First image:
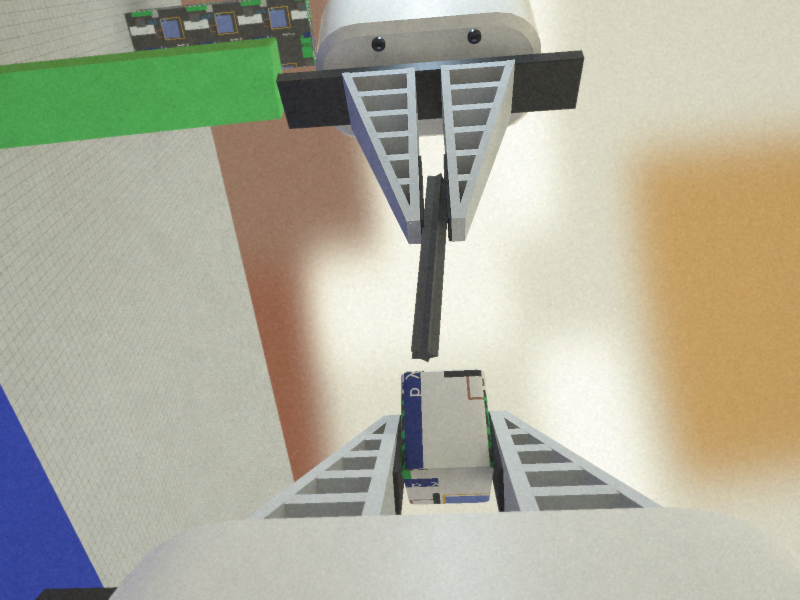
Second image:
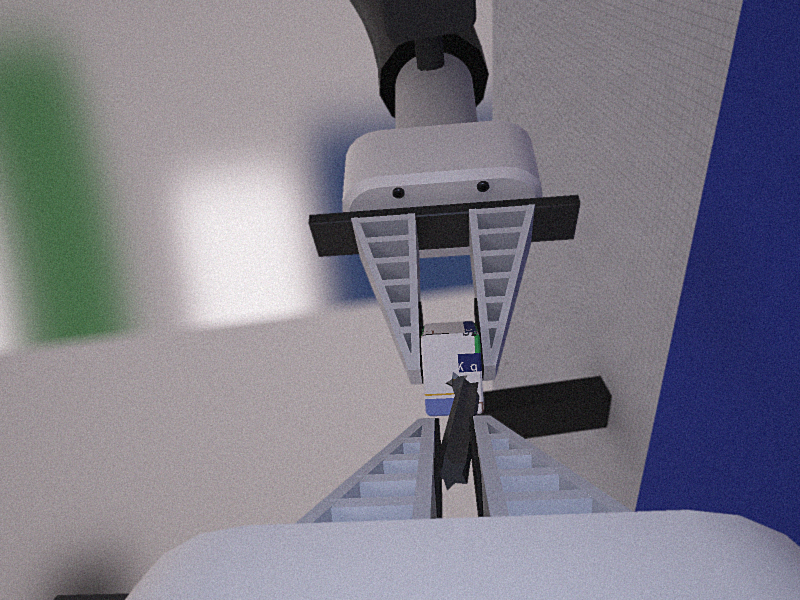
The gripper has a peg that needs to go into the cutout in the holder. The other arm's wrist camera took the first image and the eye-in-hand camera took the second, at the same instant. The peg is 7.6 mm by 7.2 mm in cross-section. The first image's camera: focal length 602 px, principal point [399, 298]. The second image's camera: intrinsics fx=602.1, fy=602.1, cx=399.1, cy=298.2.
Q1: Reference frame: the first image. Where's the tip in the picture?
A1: [423, 355]

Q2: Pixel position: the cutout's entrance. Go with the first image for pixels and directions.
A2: [437, 398]

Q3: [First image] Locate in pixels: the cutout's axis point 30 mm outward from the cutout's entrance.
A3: [433, 300]

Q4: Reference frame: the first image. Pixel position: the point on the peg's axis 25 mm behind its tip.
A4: [429, 278]

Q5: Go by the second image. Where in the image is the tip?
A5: [468, 389]

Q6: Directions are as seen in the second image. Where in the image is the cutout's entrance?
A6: [457, 382]

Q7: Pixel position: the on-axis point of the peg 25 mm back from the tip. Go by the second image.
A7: [463, 414]

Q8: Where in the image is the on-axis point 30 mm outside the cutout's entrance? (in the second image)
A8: [460, 411]

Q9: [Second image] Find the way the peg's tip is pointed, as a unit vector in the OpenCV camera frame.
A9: [0.17, -0.13, 0.98]

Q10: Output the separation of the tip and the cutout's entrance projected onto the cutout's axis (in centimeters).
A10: 1.2

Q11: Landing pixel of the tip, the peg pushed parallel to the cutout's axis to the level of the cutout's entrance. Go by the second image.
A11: [467, 379]

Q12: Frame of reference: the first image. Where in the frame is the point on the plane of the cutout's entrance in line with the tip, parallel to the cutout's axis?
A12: [424, 397]

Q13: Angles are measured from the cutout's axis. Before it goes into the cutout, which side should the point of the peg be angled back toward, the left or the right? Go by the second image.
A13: It should be angled back toward the left.

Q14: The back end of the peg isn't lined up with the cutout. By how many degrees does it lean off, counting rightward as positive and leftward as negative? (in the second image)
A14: -6°

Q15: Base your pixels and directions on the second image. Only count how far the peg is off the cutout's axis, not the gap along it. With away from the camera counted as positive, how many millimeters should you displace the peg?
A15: 1 mm

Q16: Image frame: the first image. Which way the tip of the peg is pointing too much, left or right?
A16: It points too much to the left.

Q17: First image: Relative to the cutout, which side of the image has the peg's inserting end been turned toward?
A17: Left
